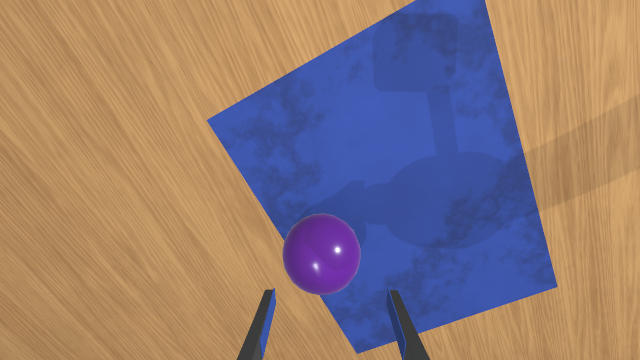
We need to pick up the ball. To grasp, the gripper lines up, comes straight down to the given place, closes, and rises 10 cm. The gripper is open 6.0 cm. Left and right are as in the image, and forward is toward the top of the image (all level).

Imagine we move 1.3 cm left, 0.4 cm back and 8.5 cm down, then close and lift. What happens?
A finger hits the ball on the way in.

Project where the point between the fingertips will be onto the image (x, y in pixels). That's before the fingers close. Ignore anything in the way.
(313, 223)

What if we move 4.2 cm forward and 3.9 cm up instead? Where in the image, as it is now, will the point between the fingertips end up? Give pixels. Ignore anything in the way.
(335, 288)

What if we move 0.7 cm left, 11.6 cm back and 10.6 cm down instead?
(321, 304)
